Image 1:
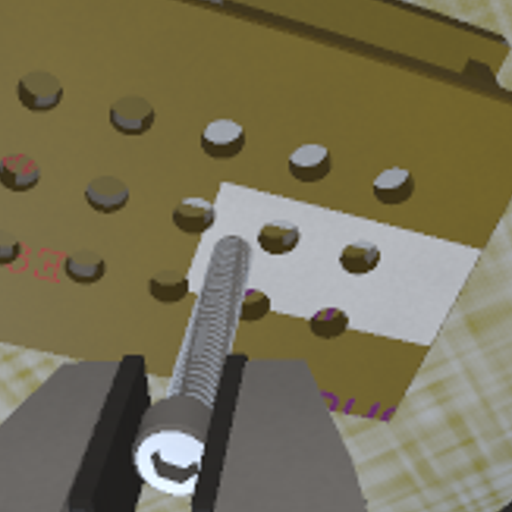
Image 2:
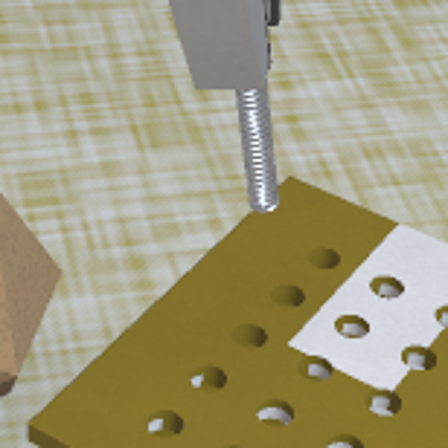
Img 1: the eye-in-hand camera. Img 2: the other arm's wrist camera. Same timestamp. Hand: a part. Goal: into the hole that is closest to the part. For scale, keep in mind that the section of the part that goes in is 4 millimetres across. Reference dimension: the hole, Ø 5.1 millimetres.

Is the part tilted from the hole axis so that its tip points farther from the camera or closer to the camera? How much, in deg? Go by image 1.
farther, 9.9°
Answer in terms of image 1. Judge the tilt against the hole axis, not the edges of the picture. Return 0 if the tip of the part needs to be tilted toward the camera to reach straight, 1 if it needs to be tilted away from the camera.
0
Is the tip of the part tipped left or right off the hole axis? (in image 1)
right
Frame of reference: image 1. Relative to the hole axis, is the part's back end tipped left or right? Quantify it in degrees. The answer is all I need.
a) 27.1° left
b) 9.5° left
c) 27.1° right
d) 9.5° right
b
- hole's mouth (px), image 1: [222, 139]
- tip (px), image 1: [233, 253]
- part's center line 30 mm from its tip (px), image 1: [182, 434]
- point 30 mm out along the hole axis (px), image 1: [236, 297]
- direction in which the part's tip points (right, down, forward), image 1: [-0.02, -0.46, 0.89]
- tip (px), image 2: [264, 202]
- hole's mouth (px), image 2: [249, 335]
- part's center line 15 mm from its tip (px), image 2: [254, 115]
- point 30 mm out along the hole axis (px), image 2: [274, 165]
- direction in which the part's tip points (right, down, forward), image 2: [0.17, 0.55, 0.81]
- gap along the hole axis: 24 mm
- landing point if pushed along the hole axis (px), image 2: [244, 334]
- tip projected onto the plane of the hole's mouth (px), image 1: [223, 134]
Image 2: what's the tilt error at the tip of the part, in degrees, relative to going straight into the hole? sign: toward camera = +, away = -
-9.1°
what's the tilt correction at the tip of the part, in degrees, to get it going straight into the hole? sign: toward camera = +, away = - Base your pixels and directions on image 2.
+9.1°
